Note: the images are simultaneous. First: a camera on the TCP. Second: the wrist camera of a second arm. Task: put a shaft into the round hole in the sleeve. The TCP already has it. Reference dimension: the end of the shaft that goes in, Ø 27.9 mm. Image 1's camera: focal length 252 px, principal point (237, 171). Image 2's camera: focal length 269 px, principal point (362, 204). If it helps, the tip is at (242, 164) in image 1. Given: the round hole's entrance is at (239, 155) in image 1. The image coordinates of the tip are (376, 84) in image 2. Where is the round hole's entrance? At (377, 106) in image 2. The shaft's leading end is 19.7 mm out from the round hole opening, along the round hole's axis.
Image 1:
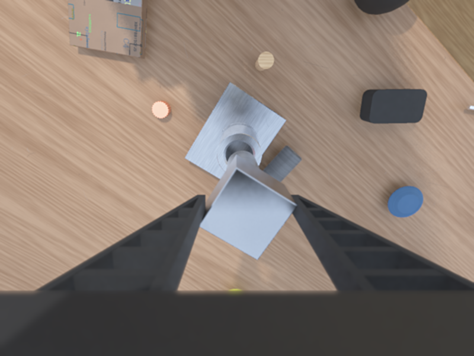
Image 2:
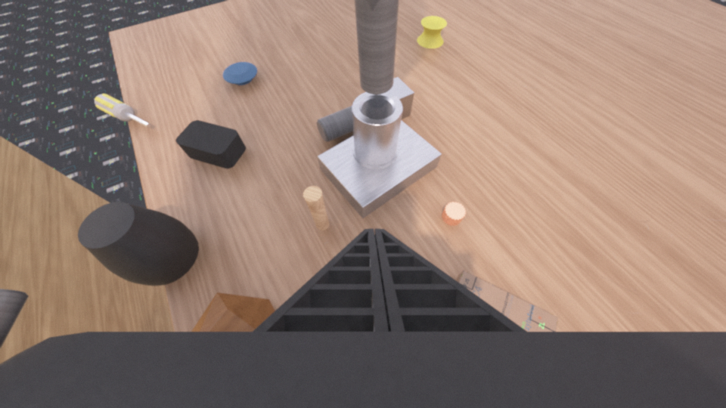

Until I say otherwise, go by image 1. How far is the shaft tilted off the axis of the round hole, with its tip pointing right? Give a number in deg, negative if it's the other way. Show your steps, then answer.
Tip at (242, 164)
50 mm back along its center line: (243, 178)
If it were straight, that would be at (243, 184)
The difference has a component of 0.5 px right
At about 1.33 px/mm, that's 0.5 / 1.33 = 0.4 mm
Its tail end leans asin(0.4 / 50) = 0° that way
Answer: 0
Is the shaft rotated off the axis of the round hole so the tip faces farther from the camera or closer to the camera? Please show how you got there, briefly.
Tip at (242, 164)
50 mm back along its center line: (243, 178)
If it were straight, that would be at (243, 184)
The difference has a component of 5.9 px closer to the camera
At about 1.24 px/mm, that's 5.9 / 1.24 = 4.8 mm
Its tail end leans asin(4.8 / 50) = 6° that way, so its tip points farther from the camera
Answer: Farther
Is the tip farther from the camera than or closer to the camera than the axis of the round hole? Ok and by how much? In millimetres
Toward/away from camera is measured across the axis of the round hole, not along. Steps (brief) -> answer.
Image 1: tip at (242, 164), round hole at (239, 155)
Image 2: tip at (376, 84), round hole at (377, 106)
Let g be the gap along the axis, d the offset away from image 1's camera, and s the offset to the right in image 1
s ≈ 2.2 mm
In image 1 it looks 8.8 mm out along the axis: 0.27 g + 0.96 d - 0.02 s = 8.8
In image 2 it looks 17.7 mm out along the axis: 0.76 g + 0.63 d + 0.15 s = 17.7
Solving: g = 19.8 mm, d = 3.6 mm
Answer: Farther, 3.6 mm
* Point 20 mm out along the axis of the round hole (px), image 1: (239, 161)
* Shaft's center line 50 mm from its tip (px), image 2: (376, 23)
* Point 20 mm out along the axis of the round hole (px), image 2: (378, 87)
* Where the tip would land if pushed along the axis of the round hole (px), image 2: (376, 103)
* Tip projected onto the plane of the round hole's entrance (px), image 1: (241, 159)
